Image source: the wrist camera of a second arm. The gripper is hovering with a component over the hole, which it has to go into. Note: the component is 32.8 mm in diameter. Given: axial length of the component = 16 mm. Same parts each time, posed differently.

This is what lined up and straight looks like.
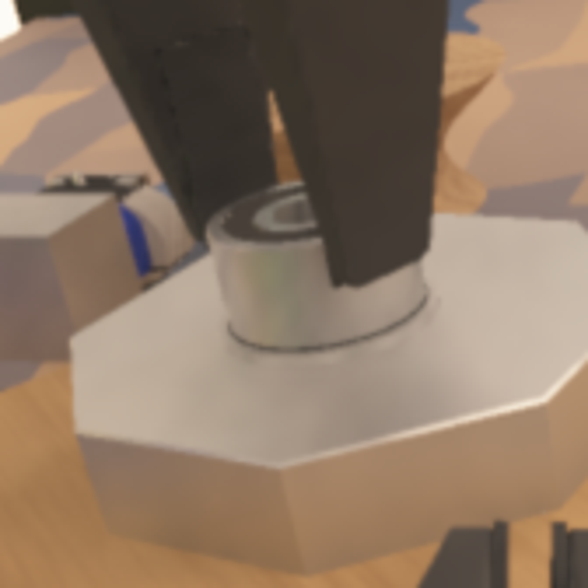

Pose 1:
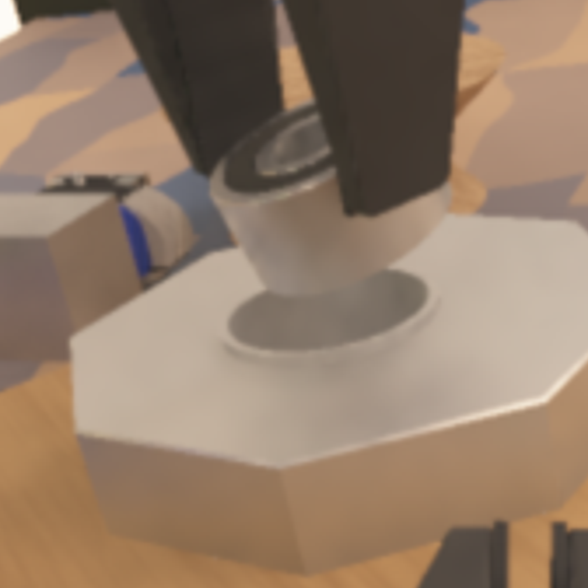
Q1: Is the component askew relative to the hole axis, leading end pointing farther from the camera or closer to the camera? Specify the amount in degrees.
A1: 5.6° farther

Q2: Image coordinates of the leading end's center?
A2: (354,231)

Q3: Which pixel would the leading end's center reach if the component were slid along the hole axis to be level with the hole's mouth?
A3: (371,318)

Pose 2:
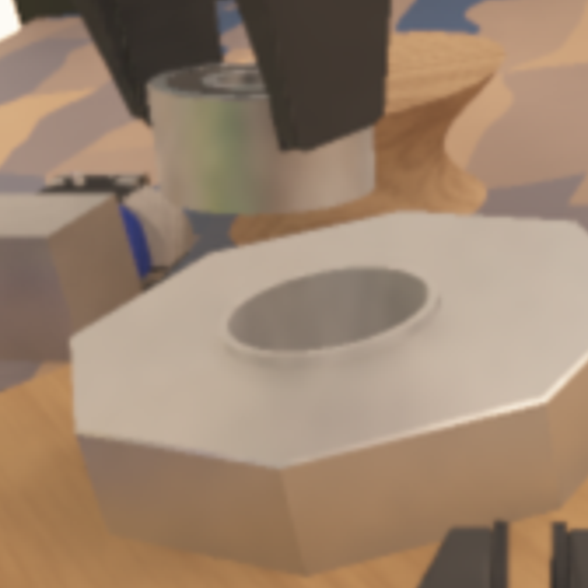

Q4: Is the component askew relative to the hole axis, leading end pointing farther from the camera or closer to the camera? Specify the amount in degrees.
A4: 3.2° closer

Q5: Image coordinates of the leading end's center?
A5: (268,187)

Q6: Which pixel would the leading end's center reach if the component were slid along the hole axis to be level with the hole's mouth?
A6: (298,320)
